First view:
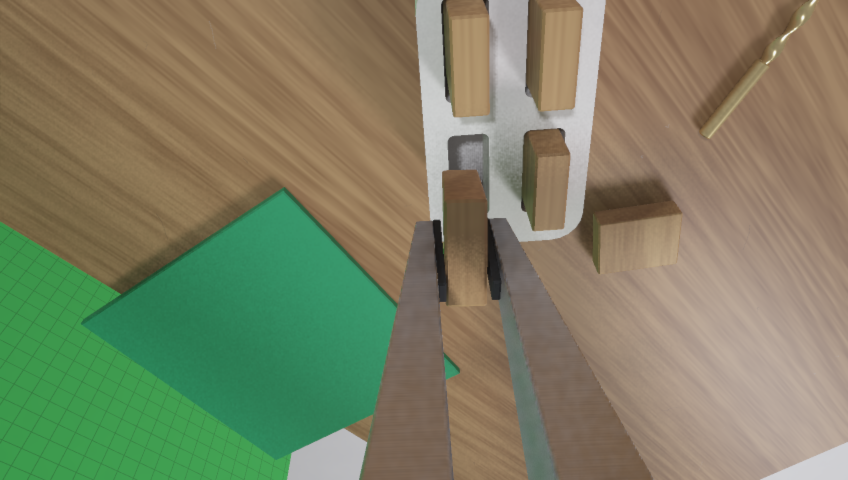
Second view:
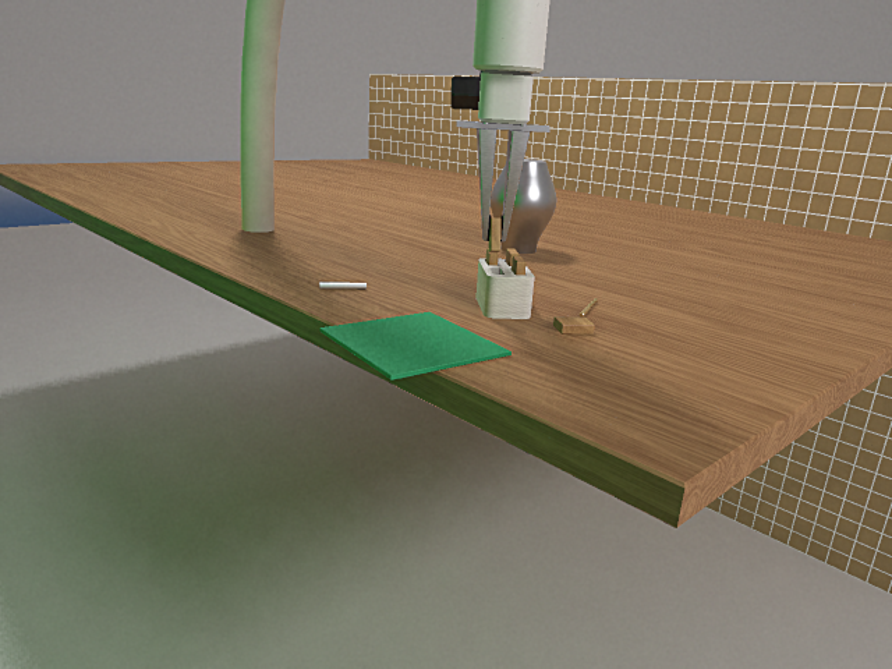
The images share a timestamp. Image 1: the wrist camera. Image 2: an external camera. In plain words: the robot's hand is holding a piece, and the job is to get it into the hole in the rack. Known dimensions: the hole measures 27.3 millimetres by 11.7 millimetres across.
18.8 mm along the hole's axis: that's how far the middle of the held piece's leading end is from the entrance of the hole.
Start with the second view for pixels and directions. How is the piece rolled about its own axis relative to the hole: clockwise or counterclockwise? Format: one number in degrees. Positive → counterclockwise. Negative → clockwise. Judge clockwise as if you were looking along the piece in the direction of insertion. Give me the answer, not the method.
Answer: -2

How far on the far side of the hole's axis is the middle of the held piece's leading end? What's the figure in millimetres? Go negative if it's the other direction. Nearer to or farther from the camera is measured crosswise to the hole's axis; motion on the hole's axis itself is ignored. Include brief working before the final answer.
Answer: The second view: leading end at [494, 252], hole at [496, 270]
The first view: leading end at [460, 215], hole at [469, 177]
Let g be the gap along the axis, d the offset away from the second view's camera, and s the offset to the right in the second view
s ≈ -4.0 mm
In the second view it looks 18.1 mm out along the axis: 0.97 g + 0.23 d = 18.1
In the first view it looks 9.5 mm out along the axis: 0.51 g - 0.82 d + 0.25 s = 9.5
Solving: g = 18.9 mm, d = -1.0 mm
Final answer: -1.0

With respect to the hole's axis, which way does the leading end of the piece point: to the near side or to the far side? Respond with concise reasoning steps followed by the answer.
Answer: If it were straight, the piece would be seen about 78° from end-on
It's seen about 95° from end-on
Its rear end leans 95 - 78 = 17° to the far side, so its leading end points to the near side
Final answer: near side

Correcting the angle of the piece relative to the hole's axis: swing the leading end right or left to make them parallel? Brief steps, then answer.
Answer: Leading end at [494, 252]
30 mm back along its center line: [494, 220]
If it were straight, that would be at [496, 221]
The difference has a component of 2.2 px left
At about 1.04 px/mm, that's 2.2 / 1.04 = 2.1 mm
Its rear end leans asin(2.1 / 30) = 4° that way, so its leading end points right
Final answer: left

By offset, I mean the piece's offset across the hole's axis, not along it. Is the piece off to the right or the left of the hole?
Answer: It's off to the left.

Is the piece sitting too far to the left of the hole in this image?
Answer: Yes
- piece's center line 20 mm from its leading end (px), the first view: [463, 239]
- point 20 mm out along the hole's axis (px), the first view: [475, 215]
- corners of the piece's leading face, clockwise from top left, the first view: [444, 172], [475, 171], [475, 256], [445, 257]
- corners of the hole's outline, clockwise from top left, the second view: [488, 267], [500, 267], [504, 274], [492, 274]
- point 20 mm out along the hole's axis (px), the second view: [498, 250]
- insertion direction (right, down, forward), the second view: [-0.06, 0.94, 0.34]
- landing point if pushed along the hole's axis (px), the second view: [492, 270]
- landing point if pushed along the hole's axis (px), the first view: [455, 179]
